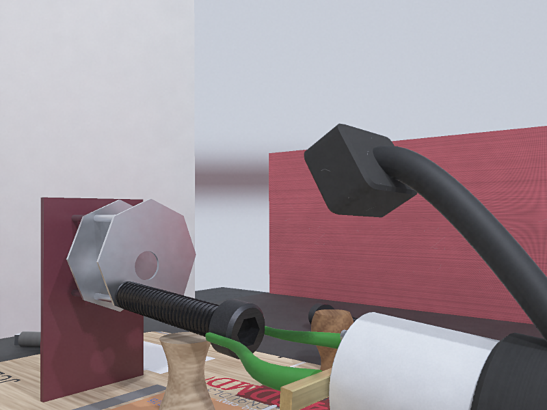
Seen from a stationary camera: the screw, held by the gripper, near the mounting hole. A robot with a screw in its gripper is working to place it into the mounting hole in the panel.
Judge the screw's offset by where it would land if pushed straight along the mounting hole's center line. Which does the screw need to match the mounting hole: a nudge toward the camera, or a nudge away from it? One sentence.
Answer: It needs a nudge away from the camera.

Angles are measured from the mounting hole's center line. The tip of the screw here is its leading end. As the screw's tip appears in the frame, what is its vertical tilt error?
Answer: Tip tilted up

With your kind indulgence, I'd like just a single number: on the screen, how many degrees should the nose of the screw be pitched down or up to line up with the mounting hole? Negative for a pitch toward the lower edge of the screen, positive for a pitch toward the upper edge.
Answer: -5°

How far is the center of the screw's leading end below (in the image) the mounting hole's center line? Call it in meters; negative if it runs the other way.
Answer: 0.0217

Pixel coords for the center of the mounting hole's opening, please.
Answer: (147, 265)

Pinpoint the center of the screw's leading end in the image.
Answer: (126, 294)

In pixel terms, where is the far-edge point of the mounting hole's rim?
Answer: (158, 267)

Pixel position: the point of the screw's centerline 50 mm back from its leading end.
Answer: (172, 308)

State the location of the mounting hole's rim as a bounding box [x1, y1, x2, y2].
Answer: [134, 251, 158, 280]

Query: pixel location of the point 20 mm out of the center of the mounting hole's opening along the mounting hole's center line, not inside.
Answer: (164, 267)

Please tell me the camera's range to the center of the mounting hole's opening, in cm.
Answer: 40.3 cm

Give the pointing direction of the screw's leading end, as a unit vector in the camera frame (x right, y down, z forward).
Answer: [-0.76, -0.07, 0.65]

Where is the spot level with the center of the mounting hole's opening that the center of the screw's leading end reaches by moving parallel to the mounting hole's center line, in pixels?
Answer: (125, 294)

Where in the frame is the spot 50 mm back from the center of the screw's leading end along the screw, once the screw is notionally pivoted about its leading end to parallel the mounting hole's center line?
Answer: (173, 302)
